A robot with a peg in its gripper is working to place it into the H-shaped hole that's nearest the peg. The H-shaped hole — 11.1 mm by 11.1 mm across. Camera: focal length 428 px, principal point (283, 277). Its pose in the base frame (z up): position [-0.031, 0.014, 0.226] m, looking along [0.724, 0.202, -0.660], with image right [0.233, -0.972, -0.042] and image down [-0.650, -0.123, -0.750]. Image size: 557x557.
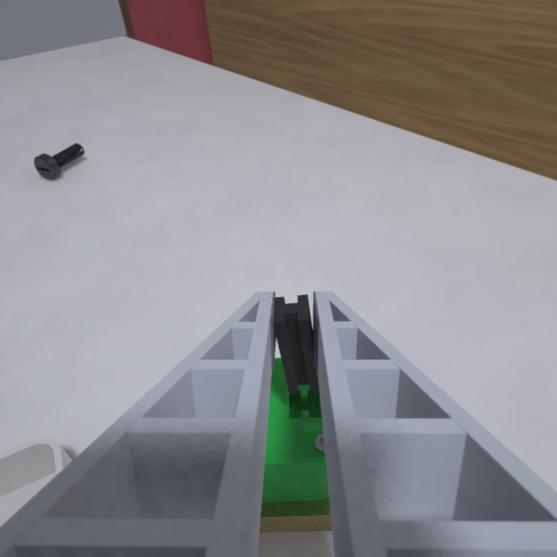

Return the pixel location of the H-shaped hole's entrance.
(304, 403)

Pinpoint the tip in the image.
(304, 380)

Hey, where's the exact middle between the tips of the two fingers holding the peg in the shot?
(294, 314)

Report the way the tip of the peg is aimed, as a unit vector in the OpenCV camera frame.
[0.14, 0.74, 0.66]

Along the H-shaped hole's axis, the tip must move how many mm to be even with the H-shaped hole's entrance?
14.8 mm

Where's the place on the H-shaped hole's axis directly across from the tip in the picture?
(304, 378)

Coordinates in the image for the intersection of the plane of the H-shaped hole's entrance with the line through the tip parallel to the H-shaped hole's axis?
(304, 404)

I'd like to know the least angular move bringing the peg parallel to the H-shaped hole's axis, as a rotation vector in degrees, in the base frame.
[5, 2, 0]

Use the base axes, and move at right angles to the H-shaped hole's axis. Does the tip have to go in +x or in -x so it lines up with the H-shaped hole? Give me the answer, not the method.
+x

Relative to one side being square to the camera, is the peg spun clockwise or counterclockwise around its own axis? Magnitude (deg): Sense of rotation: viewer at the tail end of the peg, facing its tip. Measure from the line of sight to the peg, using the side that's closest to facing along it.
clockwise, 8°

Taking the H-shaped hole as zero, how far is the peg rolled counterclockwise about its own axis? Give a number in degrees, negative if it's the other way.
-1

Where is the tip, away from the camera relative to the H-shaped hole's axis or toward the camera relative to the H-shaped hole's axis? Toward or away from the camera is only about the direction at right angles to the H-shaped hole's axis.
toward

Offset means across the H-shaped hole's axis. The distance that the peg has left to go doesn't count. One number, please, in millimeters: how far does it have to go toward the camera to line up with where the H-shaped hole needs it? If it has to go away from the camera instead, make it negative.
-0.8 mm

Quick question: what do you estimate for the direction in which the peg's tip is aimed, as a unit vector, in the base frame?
[0.03, -0.09, -1.00]

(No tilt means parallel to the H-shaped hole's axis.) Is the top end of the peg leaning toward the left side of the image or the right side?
Left side

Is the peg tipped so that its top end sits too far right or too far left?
left

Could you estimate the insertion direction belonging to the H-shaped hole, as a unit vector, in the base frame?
[0.00, 0.00, -1.00]
